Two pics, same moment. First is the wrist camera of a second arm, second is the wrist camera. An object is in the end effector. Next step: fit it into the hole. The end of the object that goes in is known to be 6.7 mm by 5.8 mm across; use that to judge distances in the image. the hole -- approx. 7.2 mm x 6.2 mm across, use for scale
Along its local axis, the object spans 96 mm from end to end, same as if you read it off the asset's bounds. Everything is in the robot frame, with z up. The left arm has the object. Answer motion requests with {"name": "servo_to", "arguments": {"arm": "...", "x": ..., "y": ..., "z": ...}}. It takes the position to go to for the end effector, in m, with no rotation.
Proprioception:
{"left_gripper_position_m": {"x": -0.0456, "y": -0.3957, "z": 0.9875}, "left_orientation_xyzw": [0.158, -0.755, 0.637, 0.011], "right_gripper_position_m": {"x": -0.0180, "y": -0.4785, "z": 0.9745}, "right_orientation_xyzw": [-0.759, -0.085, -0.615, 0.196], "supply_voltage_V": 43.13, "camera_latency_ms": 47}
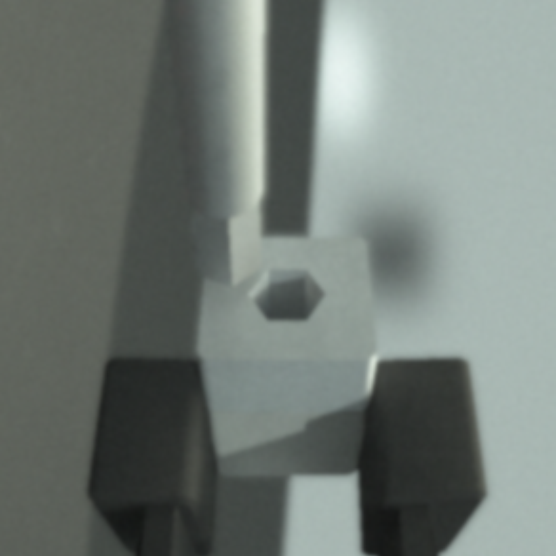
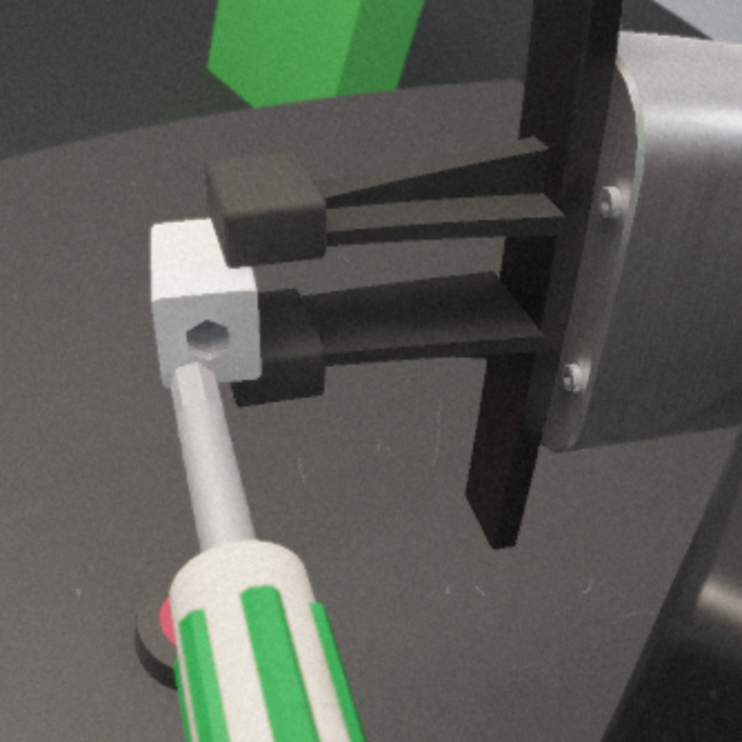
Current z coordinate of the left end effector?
0.9875

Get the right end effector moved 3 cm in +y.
{"name": "servo_to", "arguments": {"arm": "right", "x": -0.0180, "y": -0.4485, "z": 0.9745}}
